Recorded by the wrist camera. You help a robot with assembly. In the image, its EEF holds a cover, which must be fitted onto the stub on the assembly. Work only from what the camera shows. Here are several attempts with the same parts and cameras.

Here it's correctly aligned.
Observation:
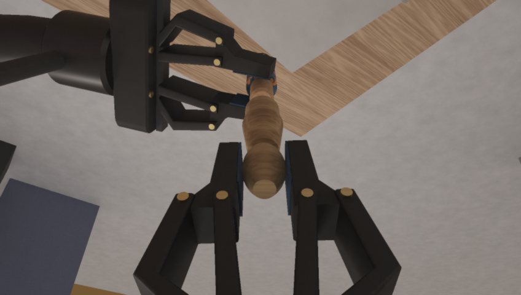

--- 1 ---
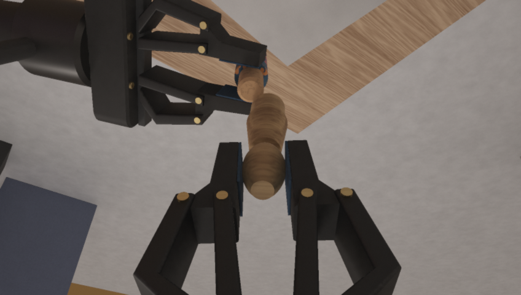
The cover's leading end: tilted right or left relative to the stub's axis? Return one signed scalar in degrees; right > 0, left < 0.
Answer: 3.0
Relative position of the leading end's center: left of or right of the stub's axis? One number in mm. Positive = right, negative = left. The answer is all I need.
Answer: 11
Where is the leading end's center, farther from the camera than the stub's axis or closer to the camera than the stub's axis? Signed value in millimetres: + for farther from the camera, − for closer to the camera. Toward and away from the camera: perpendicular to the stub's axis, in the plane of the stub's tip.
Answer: 12

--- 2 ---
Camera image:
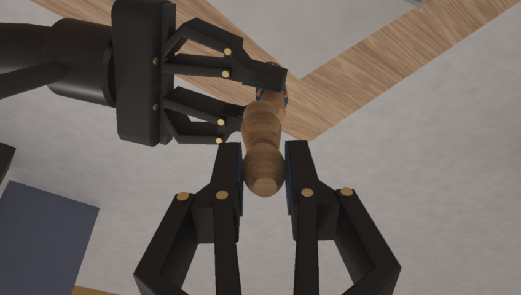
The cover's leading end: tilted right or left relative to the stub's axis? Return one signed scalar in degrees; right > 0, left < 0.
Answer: -1.2
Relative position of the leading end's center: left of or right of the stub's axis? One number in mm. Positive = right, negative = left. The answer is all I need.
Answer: -8

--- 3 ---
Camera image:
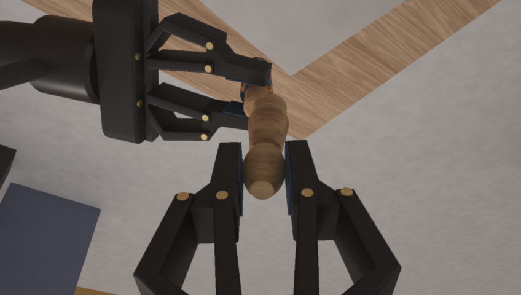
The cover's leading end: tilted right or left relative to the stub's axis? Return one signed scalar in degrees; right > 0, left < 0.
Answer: 4.0
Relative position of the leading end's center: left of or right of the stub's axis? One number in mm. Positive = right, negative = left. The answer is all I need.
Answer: 9

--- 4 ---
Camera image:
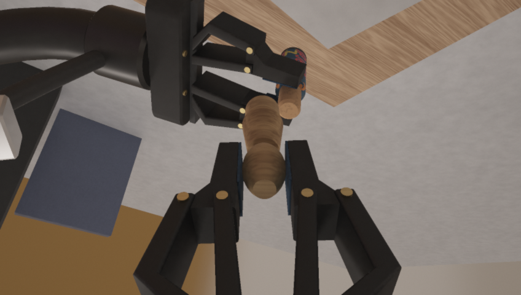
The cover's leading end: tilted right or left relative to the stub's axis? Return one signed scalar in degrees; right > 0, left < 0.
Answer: -5.4
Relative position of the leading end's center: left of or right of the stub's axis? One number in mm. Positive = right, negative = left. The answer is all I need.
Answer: -18
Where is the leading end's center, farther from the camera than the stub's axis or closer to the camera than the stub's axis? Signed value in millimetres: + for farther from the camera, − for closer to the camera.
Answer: -12

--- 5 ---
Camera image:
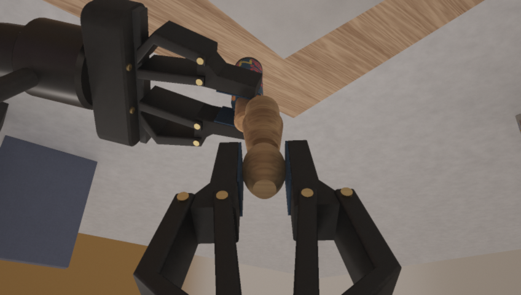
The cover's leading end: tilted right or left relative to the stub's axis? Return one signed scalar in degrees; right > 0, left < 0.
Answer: 0.4
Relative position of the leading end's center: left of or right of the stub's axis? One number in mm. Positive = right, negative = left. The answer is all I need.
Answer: 10
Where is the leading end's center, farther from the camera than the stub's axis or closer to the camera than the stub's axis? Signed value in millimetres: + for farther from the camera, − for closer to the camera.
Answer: -10

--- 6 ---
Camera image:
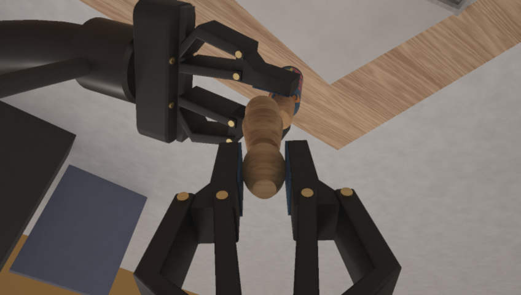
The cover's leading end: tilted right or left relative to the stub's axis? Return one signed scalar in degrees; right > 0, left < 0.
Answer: -8.2
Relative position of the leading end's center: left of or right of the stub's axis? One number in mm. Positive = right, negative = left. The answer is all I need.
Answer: -12
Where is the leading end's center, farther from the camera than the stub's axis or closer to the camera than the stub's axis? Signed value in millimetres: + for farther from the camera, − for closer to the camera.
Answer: -2

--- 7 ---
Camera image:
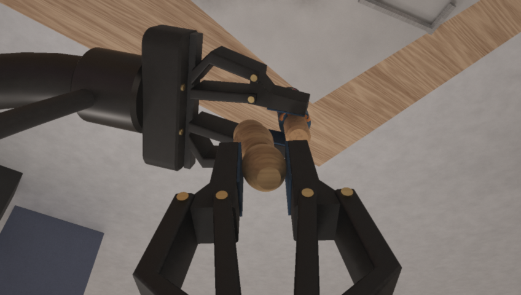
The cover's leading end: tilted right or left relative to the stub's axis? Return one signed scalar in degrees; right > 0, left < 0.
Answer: -7.6
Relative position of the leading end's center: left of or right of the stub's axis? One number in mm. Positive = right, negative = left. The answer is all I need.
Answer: -32
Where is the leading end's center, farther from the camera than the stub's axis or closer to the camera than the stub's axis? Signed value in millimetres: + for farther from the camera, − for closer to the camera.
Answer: -6
